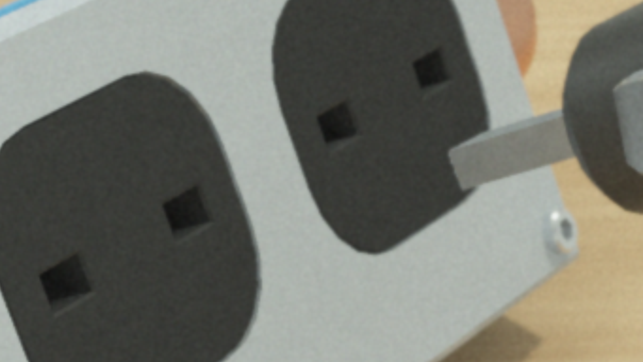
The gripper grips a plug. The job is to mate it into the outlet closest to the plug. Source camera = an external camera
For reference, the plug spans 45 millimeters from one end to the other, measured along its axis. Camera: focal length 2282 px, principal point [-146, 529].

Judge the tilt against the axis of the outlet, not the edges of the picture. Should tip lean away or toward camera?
toward
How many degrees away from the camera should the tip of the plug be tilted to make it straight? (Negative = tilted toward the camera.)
-4.3°
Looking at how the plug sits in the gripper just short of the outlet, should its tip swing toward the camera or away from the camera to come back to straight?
Its tip should swing 4.3° toward the camera.
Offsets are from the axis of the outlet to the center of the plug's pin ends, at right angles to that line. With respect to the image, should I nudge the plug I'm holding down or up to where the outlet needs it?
down
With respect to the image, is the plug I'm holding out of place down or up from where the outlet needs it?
up
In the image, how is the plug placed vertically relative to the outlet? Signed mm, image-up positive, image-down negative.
+1 mm
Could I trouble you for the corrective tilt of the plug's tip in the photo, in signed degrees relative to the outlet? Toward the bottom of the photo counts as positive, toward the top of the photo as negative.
-2.0°
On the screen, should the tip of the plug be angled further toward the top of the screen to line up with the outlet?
Yes
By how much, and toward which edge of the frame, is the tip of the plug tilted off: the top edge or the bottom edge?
2.0° toward the bottom edge
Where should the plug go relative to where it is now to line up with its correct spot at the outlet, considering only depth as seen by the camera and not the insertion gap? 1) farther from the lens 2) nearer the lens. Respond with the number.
2
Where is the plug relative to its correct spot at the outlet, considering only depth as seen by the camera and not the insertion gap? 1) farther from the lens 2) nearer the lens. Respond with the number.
1
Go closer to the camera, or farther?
Closer.
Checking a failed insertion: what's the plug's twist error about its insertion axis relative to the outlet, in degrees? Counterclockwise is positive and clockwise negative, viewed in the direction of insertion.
-1.9°
